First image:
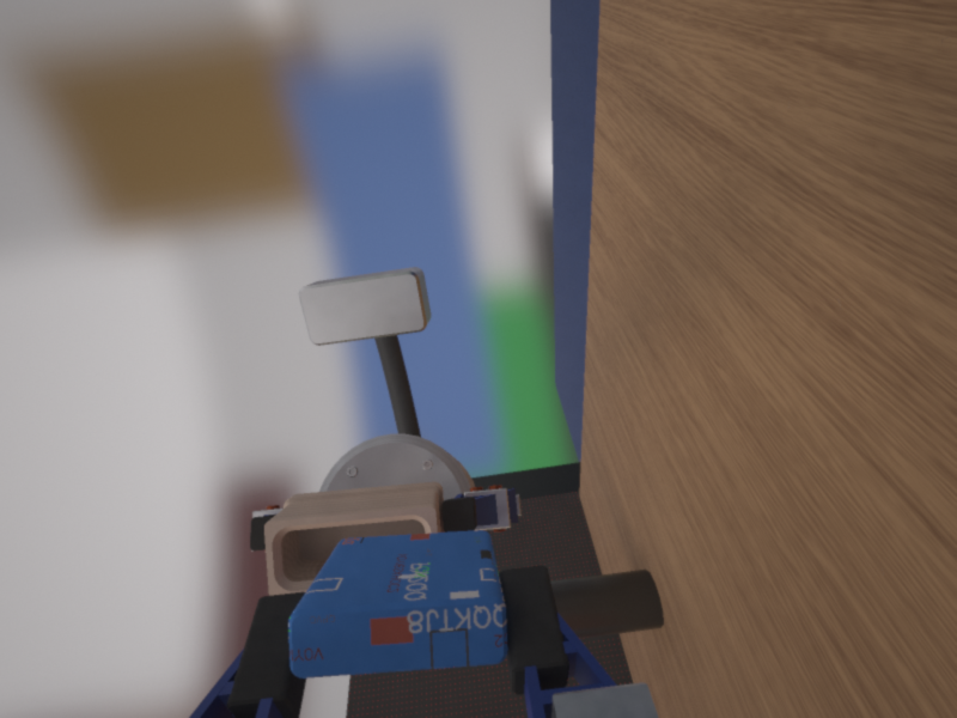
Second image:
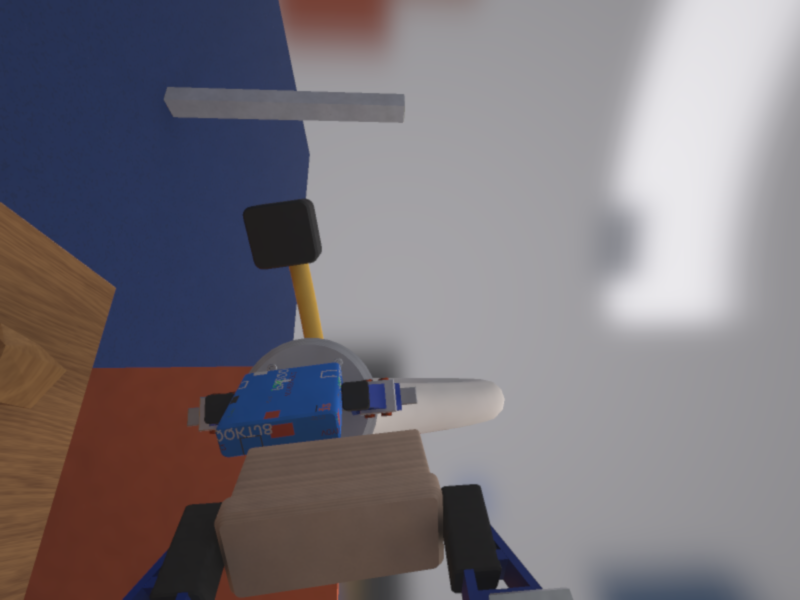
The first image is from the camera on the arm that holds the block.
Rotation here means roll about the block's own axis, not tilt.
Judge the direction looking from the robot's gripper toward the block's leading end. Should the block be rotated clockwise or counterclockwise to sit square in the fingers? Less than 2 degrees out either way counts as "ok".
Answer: Counterclockwise
